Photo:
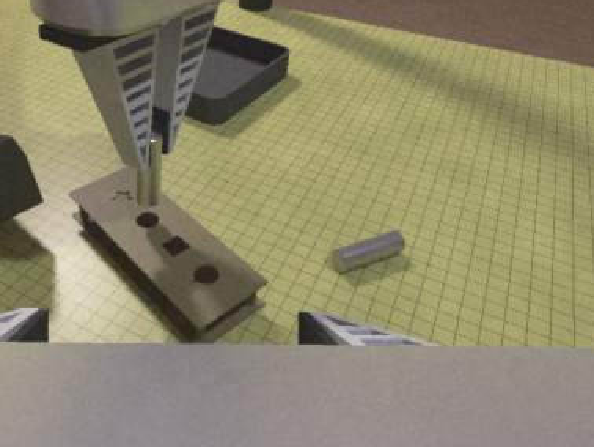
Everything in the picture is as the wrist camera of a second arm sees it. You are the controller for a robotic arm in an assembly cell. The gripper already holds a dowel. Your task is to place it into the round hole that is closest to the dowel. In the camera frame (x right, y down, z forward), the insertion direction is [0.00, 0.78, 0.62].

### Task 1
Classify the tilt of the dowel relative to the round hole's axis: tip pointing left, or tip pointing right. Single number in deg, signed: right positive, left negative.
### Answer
-3
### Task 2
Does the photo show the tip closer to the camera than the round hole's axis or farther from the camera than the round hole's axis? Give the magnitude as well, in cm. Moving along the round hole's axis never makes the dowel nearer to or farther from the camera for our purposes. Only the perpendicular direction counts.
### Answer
0.13 cm farther
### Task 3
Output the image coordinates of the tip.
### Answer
(148, 200)
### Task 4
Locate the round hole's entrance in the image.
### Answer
(147, 219)
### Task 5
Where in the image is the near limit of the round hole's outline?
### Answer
(148, 228)
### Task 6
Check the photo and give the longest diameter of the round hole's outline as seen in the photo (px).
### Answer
23
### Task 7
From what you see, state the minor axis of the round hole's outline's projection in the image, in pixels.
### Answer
16
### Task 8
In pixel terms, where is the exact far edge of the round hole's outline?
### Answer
(147, 212)
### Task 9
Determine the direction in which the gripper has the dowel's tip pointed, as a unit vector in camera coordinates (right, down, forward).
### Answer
[-0.05, 0.83, 0.55]
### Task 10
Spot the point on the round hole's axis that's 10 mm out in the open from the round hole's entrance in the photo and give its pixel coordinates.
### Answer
(146, 207)
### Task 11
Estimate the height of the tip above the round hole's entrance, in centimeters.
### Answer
1.34
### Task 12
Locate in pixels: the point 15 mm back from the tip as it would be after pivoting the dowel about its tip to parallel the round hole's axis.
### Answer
(147, 180)
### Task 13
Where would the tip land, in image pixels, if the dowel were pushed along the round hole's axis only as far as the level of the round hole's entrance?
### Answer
(149, 218)
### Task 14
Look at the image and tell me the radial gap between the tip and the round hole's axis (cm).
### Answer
0.18
